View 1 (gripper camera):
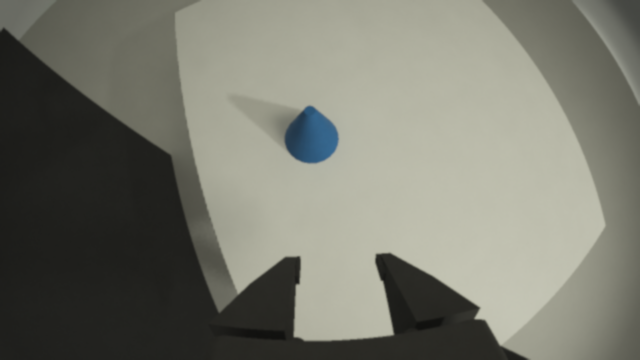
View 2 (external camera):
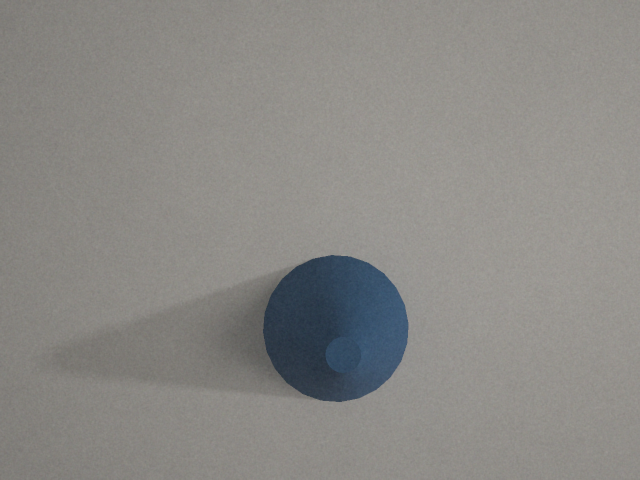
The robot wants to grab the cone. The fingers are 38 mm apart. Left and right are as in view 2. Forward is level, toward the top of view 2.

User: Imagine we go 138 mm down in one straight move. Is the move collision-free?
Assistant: Yes.
